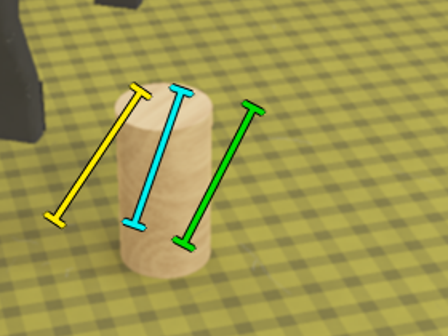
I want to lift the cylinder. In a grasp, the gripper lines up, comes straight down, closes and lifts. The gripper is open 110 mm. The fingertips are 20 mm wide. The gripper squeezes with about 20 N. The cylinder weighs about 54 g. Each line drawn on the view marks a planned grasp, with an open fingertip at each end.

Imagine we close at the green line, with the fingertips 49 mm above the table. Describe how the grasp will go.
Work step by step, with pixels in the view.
Open fingertips: [183, 243] and [253, 107]
Way in: clear.
The fingers overlap it by 24 mm from their tips.
They meet a corner or a slope.
That's too steep for friction to hold.
Answer: It slips out as the fingers close.
